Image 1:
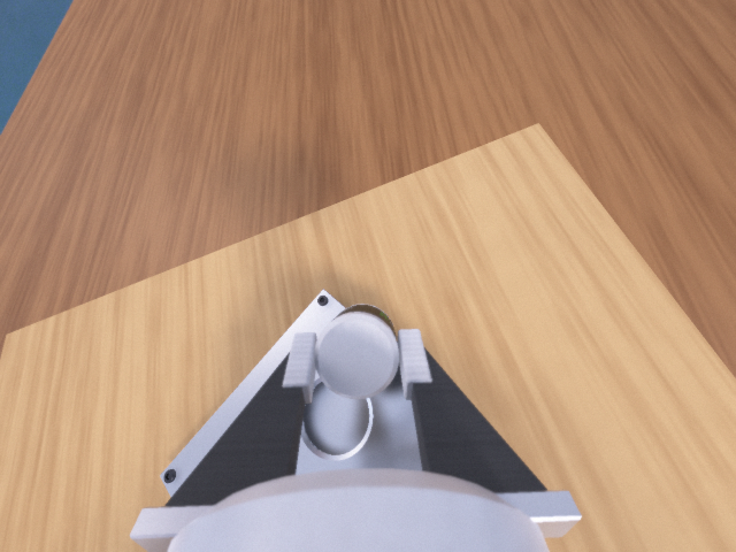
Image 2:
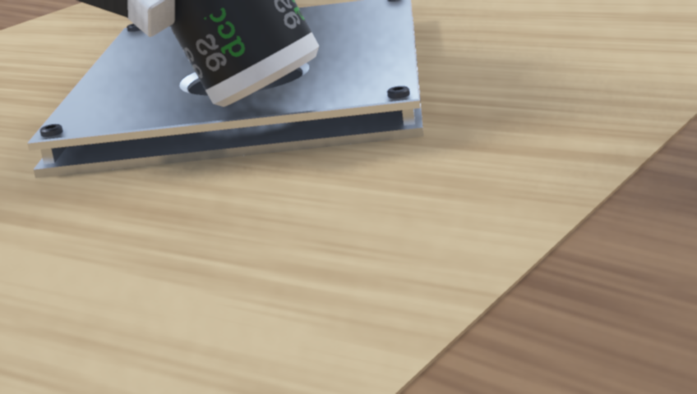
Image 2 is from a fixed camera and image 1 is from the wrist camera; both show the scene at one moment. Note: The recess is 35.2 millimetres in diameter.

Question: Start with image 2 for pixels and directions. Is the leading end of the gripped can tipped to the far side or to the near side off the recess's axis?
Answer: Near side
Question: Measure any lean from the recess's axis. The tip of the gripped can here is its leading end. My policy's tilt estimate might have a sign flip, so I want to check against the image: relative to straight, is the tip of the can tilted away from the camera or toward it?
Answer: The tip is tilted toward the camera.
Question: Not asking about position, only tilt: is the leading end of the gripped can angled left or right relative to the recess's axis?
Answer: Right
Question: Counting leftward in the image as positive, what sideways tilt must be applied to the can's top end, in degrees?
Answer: -20°
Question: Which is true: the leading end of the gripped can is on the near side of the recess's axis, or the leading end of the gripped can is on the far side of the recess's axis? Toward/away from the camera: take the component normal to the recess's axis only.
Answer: Near side
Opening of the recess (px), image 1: (334, 414)
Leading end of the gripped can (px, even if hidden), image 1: (363, 335)
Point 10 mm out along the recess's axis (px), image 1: (327, 416)
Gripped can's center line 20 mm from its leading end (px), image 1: (360, 344)
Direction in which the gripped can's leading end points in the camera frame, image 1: [0.06, 0.01, 1.00]
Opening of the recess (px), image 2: (244, 75)
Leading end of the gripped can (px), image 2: (269, 81)
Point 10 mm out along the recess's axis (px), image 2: (239, 43)
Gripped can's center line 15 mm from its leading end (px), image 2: (242, 31)
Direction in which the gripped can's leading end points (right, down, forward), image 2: [0.47, 0.87, 0.15]
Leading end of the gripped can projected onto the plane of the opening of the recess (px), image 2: (273, 109)
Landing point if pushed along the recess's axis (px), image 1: (366, 337)
